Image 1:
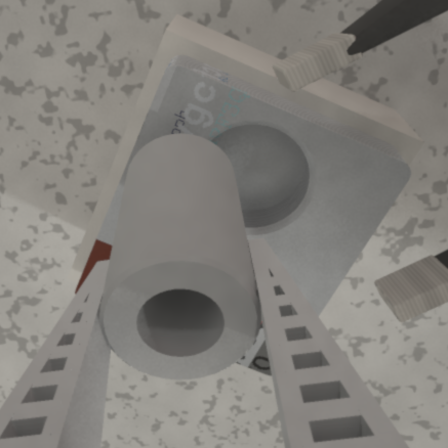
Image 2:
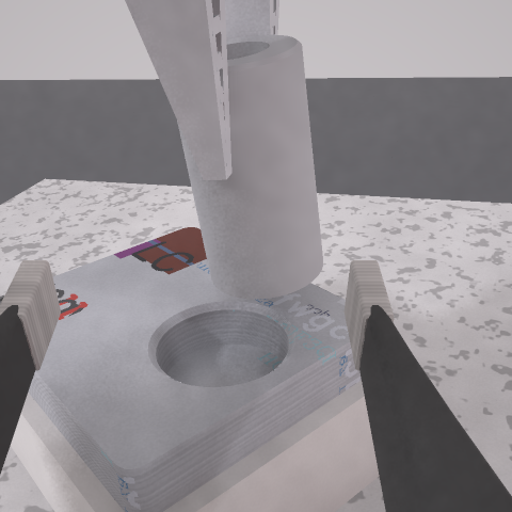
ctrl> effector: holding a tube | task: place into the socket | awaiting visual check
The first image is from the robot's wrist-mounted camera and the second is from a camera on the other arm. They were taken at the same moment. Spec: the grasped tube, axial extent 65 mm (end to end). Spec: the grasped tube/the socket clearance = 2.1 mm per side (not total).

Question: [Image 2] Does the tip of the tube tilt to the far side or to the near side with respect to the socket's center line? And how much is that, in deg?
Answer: far side, 3°

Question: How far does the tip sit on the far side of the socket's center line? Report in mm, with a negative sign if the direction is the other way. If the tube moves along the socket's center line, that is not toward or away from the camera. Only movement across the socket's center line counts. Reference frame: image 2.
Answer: 17.9

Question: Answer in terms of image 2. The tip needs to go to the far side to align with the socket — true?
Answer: no

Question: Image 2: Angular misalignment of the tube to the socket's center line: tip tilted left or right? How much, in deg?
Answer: right, 5°

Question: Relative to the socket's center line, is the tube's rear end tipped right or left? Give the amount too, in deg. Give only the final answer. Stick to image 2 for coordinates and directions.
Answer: left, 5°

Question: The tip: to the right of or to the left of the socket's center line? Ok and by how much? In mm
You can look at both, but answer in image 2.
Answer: right, 15.1 mm

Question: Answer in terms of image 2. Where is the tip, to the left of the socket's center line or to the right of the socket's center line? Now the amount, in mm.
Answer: right, 15.1 mm

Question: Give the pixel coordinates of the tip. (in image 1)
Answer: (180, 184)

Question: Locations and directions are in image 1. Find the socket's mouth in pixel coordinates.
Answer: (251, 180)

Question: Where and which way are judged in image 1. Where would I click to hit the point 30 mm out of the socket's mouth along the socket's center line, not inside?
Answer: (254, 223)

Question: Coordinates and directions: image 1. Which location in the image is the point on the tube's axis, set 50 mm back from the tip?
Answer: (180, 281)

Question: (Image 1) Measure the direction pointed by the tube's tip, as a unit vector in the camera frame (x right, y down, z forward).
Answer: [0.00, -0.44, 0.90]

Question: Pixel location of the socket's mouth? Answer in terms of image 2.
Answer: (221, 339)

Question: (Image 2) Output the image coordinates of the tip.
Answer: (266, 266)

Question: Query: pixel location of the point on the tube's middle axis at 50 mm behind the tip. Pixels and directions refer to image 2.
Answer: (241, 107)

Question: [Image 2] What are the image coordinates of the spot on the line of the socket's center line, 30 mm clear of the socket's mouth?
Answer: (212, 247)

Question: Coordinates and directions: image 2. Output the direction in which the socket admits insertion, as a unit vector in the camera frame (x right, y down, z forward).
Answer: [0.07, 0.88, 0.47]

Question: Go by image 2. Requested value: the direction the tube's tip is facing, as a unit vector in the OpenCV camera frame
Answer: [0.15, 0.85, 0.51]

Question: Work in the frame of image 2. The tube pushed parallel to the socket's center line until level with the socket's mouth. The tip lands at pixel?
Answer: (268, 303)

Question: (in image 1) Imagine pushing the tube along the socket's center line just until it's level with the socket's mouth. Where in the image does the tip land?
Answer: (184, 167)
